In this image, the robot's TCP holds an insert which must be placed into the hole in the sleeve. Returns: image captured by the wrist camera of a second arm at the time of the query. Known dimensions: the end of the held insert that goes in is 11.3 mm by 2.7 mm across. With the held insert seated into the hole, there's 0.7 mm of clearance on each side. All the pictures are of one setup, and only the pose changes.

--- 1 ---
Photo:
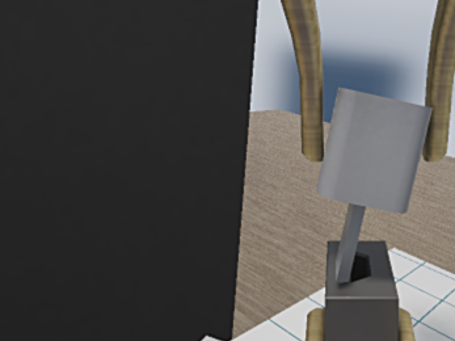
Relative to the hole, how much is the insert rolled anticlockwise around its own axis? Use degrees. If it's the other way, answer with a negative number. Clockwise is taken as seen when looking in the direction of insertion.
0
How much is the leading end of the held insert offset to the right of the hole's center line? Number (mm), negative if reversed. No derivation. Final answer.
-3.9
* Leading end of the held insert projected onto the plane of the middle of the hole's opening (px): [341, 277]

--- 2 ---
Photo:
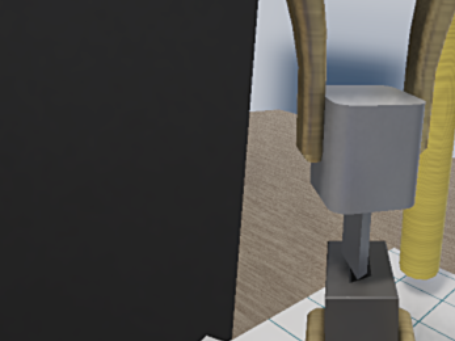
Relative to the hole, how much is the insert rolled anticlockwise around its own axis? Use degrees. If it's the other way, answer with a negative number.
18
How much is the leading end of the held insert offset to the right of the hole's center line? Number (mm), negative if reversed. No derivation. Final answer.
-1.0
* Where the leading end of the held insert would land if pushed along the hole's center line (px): [354, 268]

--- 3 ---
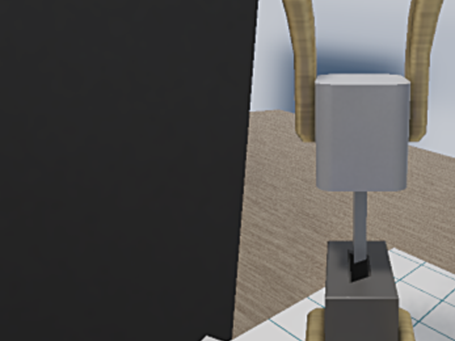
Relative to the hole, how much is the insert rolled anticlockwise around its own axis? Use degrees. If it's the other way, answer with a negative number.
0
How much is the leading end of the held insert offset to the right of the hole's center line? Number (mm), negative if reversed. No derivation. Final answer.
0.0
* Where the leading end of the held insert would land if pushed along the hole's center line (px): [359, 265]

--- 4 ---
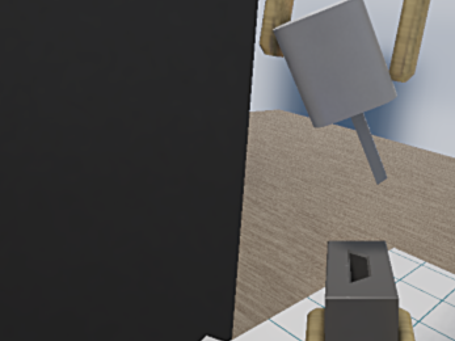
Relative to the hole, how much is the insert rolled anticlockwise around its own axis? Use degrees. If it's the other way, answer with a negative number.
1
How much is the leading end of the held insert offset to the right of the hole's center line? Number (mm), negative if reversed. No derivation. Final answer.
4.5
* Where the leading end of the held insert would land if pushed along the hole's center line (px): [378, 252]

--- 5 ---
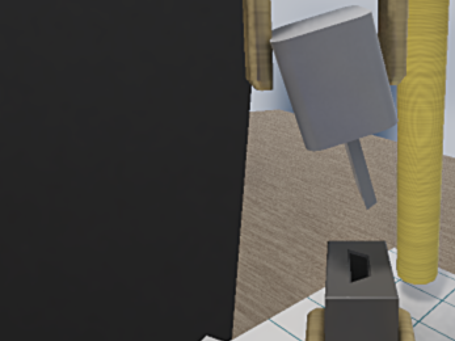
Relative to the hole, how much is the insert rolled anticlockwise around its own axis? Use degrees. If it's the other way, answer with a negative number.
8
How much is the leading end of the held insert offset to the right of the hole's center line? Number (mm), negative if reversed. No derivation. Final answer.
1.7
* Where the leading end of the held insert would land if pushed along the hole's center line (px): [366, 265]

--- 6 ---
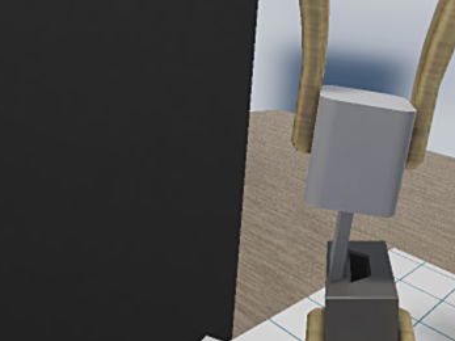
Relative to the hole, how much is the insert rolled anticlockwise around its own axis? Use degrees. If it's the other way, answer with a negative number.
0
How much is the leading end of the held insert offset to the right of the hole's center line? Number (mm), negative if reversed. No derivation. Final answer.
-5.3
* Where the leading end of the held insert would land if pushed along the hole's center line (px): [335, 271]

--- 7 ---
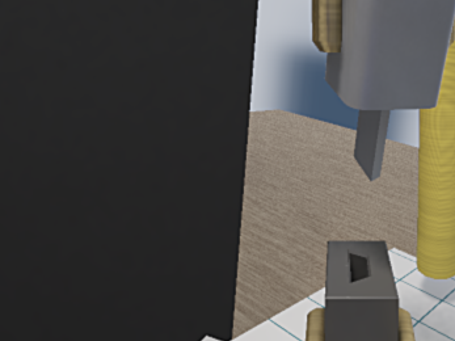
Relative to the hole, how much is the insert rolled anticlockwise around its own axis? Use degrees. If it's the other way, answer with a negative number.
18
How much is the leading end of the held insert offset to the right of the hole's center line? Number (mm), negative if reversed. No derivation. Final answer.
1.6
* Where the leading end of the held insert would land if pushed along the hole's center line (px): [366, 265]

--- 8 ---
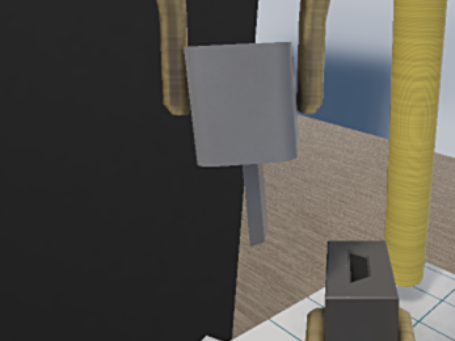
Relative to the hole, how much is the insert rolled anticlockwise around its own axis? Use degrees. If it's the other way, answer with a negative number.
4
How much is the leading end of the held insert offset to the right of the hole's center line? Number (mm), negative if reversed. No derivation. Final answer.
-21.5
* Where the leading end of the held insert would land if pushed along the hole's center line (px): [261, 281]
